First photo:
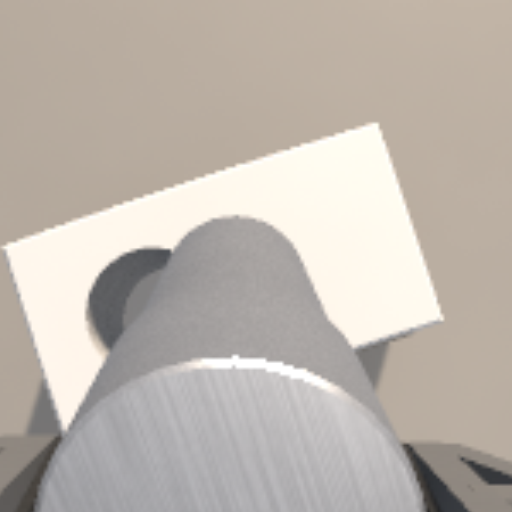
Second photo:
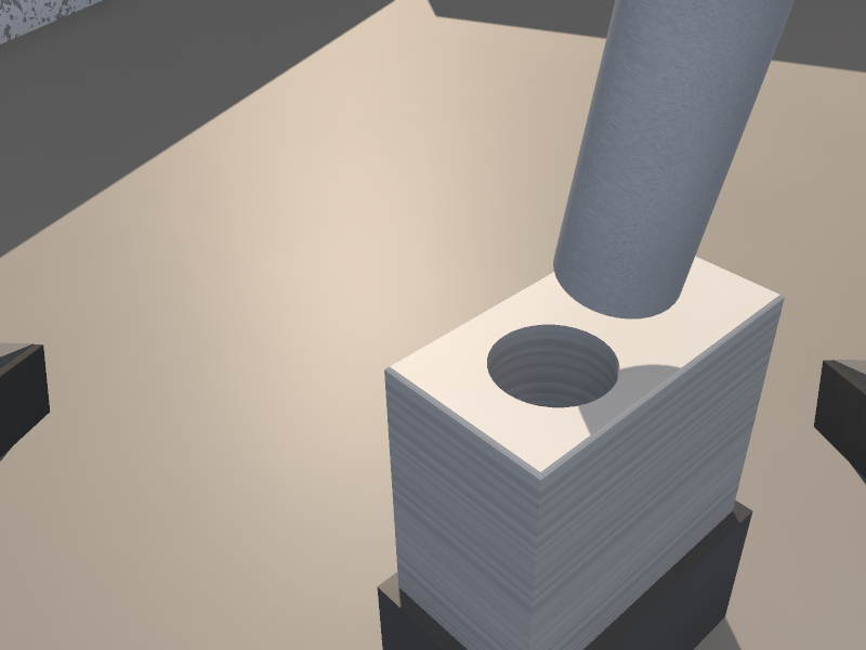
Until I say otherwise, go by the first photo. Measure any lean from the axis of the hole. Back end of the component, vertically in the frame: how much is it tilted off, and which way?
12°, down

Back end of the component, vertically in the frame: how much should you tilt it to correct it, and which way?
12°, up

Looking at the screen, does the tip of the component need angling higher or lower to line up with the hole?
Lower

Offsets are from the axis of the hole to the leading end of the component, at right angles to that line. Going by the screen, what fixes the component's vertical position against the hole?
Bring it lower

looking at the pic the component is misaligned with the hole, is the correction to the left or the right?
to the left
